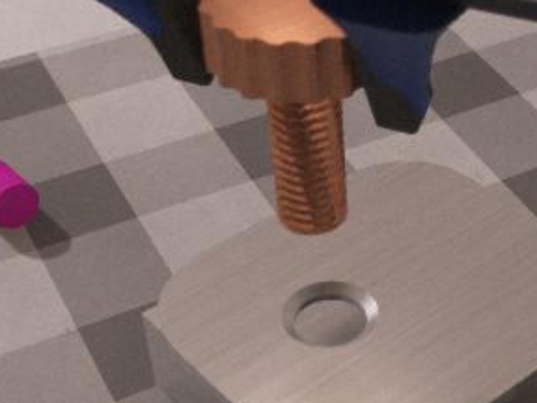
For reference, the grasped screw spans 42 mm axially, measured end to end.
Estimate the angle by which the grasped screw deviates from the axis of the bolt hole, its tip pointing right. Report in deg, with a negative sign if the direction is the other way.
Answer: 0
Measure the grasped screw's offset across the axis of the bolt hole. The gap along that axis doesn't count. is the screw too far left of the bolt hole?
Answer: yes
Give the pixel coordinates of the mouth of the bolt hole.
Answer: [329, 313]
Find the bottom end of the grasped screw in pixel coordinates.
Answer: [312, 214]
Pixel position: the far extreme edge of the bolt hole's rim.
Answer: [327, 288]
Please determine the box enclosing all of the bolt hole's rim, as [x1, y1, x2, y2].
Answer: [292, 288, 366, 340]
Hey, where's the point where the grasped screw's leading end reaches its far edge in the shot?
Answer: [311, 192]
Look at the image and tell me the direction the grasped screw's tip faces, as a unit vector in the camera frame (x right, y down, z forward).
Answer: [-0.01, 0.73, 0.69]
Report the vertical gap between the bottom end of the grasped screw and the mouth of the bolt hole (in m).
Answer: 0.023 m
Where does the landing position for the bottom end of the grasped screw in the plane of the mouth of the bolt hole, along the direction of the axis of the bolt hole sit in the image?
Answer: [319, 314]
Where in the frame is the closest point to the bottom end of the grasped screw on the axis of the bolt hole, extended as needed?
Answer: [323, 213]
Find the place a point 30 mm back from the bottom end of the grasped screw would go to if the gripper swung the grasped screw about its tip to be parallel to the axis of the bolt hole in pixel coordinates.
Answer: [301, 60]
